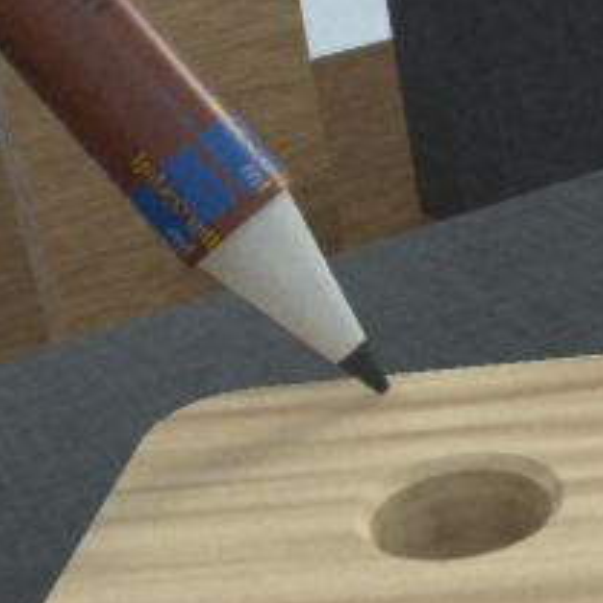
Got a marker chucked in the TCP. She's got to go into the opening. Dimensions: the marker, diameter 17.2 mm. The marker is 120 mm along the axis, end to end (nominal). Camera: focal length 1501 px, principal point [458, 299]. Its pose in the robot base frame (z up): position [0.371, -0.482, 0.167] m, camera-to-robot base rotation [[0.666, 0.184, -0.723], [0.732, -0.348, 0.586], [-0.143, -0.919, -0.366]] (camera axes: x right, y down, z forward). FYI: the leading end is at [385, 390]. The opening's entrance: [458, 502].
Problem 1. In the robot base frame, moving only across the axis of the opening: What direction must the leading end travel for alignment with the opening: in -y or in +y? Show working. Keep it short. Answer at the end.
Move right ≈ 6.2 mm, along [0.59, 0.80, 0.00]
Move away from the camera ≈ -31.2 mm, along [-0.80, 0.59, 0.00]
y: 6.2 × 0.8 + -31.2 × 0.59 = -13.4 mm
Final answer: -y
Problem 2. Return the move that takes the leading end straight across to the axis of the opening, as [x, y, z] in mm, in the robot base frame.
[28.8, -13.5, 0.0]
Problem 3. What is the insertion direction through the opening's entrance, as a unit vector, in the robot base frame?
[0.00, 0.00, -1.00]
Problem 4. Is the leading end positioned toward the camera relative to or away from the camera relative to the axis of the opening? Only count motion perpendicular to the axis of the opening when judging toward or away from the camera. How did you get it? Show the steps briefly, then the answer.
Leading end at [385, 390], opening at [458, 502]
Gap along the axis ≈ 0.6 mm
Pushed straight in, it lands at [386, 395]
Its miss has a component of 117.9 px away from the camera
Scale that way ≈ 3.78 px/mm
Offset = 117.9 / 3.78 = 31.2 mm
Final answer: away
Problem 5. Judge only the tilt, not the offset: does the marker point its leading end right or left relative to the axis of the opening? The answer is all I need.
right
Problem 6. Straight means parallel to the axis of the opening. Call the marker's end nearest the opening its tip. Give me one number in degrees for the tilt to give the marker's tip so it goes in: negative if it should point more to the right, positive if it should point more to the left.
+31°
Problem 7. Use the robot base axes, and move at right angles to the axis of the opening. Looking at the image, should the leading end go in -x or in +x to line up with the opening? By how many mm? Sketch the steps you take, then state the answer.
Move right ≈ 6.2 mm, along [0.59, 0.80, 0.00]
Move away from the camera ≈ -31.2 mm, along [-0.80, 0.59, 0.00]
x: 6.2 × 0.59 + -31.2 × -0.8 = 28.6 mm
Final answer: +x, 28.6 mm
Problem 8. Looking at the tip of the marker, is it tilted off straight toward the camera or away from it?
Toward
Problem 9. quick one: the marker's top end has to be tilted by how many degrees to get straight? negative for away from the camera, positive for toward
+15°
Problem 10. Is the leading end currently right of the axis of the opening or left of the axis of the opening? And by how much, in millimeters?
left, 6.2 mm
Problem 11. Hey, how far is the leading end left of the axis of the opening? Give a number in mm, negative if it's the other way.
6.2
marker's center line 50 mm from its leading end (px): [124, 91]
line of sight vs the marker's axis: 82°
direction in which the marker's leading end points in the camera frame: [0.65, 0.75, 0.12]
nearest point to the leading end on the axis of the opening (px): [457, 497]
